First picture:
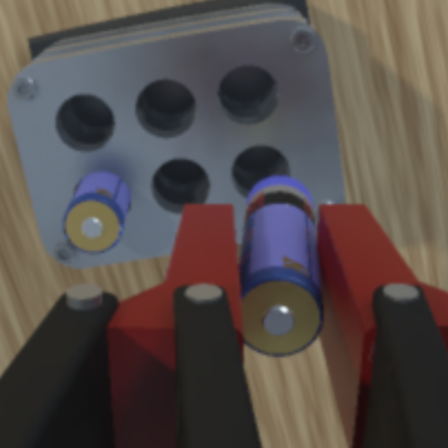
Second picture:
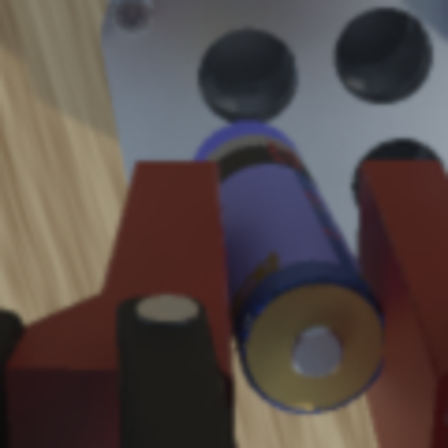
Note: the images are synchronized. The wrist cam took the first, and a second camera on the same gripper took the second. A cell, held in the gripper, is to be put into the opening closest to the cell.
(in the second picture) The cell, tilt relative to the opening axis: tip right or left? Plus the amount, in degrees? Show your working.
Tip at (246, 174)
50 mm back along its center line: (315, 348)
If it were straight, that would be at (271, 348)
The difference has a component of 43.6 px right
At about 10.85 px/mm, that's 43.6 / 10.85 = 4.0 mm
Its tail end leans asin(4.0 / 50) = 5° that way, so its tip points left
So: 5° left

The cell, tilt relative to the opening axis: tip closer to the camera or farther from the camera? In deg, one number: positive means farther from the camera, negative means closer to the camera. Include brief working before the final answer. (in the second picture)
Tip at (246, 174)
50 mm back along its center line: (315, 348)
If it were straight, that would be at (271, 348)
The difference has a component of 8.7 px farther from the camera
At about 9.74 px/mm, that's 8.7 / 9.74 = 0.9 mm
Its tail end leans asin(0.9 / 50) = 1° that way, so its tip points closer to the camera
So: -1

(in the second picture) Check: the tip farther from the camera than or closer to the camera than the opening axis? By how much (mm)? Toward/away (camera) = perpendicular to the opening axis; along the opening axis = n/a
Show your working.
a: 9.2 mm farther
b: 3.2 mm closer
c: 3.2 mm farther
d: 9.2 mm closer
The second picture: tip at (246, 174), opening at (248, 77)
The first picture: tip at (279, 207), opening at (260, 173)
Let g be the gap along the axis, d the offset away from the second picture's camera, and s the offset to the right in the second picture
s ≈ -2.5 mm
In the second picture it looks 11.9 mm out along the axis: 0.26 g + 0.97 d + 0.02 s = 11.9
In the first picture it looks 7.8 mm out along the axis: 0.32 g - 0.95 d - 0.02 s = 7.8
Solving: g = 33.9 mm, d = 3.2 mm
So: c

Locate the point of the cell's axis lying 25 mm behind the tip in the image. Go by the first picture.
(279, 254)

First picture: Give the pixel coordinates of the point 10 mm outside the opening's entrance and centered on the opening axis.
(263, 186)

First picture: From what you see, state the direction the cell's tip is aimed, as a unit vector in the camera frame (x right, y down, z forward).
[0.09, -0.38, 0.92]

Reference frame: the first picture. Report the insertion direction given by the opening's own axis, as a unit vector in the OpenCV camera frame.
[0.01, -0.39, 0.92]

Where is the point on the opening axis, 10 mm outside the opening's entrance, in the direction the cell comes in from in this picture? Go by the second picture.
(251, 95)

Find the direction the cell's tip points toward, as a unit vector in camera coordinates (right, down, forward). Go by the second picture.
[-0.07, -0.35, 0.93]

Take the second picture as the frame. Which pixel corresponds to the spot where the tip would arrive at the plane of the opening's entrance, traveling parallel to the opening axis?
(235, 101)

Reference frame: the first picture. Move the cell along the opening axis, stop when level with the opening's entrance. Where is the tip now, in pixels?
(268, 159)

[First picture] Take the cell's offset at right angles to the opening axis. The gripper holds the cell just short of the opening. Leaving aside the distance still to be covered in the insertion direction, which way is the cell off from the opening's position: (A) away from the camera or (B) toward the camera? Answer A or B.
B
